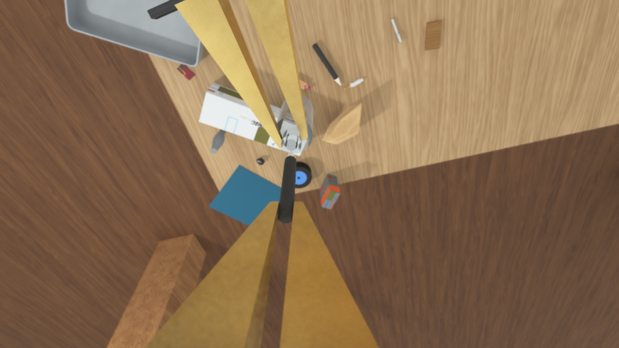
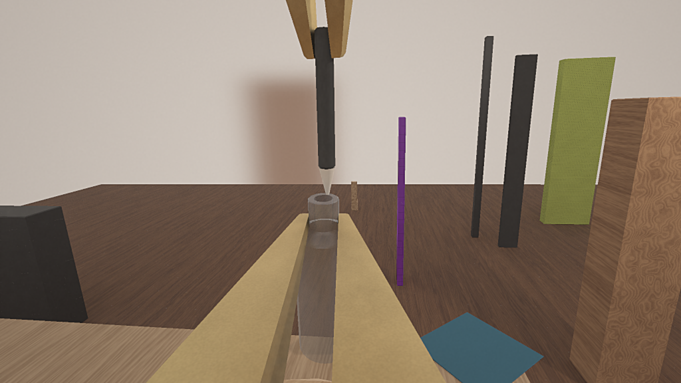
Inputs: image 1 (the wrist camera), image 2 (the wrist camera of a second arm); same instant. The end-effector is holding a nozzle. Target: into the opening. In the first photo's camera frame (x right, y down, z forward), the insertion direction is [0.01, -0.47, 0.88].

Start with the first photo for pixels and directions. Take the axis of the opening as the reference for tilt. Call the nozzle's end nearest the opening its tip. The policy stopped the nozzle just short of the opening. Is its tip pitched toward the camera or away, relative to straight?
Its tip is pitched toward the camera.

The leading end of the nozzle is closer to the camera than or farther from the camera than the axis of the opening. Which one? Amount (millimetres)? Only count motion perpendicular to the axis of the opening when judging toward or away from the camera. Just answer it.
5.8 mm farther

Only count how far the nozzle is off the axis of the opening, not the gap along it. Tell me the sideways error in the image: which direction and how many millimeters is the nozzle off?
Right, 1.0 mm
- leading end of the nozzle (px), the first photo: (291, 151)
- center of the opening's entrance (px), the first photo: (291, 144)
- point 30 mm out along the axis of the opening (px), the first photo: (288, 160)
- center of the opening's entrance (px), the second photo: (323, 198)
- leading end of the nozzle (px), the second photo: (327, 194)
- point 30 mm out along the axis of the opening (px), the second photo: (322, 144)
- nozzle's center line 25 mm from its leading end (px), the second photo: (326, 150)
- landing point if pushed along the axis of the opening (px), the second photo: (327, 194)
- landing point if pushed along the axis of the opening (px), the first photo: (291, 151)

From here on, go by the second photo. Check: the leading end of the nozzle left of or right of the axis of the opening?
right

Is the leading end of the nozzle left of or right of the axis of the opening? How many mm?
2.4 mm right
